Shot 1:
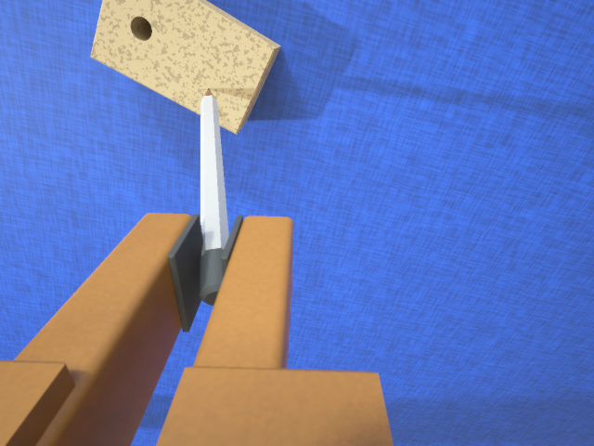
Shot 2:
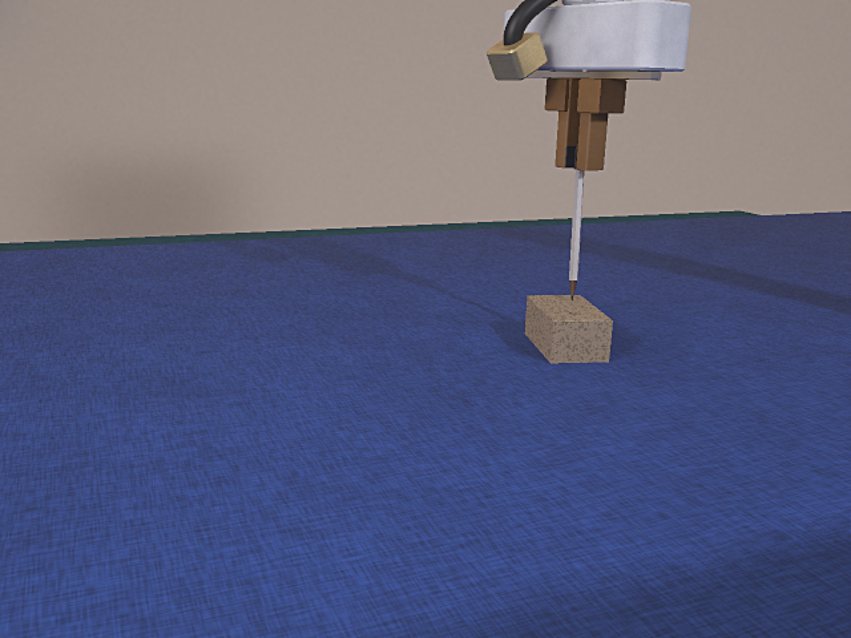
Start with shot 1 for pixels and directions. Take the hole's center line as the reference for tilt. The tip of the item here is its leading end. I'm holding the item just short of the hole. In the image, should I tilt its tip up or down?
Down

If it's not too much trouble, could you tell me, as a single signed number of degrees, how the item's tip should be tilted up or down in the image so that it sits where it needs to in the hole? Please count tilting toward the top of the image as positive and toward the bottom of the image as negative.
-15.2°

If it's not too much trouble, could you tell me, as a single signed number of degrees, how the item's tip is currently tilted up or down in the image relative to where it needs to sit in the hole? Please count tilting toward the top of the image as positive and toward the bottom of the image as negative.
+15.2°

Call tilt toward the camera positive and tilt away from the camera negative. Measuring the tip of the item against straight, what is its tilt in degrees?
-11.3°

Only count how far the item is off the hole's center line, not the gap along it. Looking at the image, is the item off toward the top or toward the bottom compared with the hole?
It's off toward the bottom of the image.

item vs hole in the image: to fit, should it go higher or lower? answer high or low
high

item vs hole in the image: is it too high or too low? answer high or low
low

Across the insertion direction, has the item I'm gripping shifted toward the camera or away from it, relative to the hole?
It has shifted toward the camera.

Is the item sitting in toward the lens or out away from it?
in

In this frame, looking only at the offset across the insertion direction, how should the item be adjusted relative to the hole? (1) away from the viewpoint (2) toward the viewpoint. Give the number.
1
